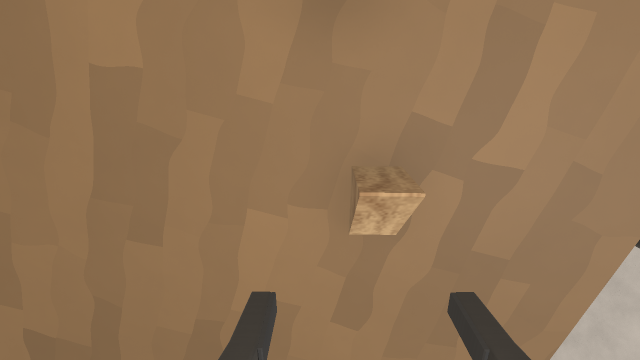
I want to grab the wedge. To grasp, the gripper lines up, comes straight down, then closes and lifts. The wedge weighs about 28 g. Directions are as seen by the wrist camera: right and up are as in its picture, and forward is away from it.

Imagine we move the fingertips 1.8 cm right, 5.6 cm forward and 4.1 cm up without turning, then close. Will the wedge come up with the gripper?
Yes.
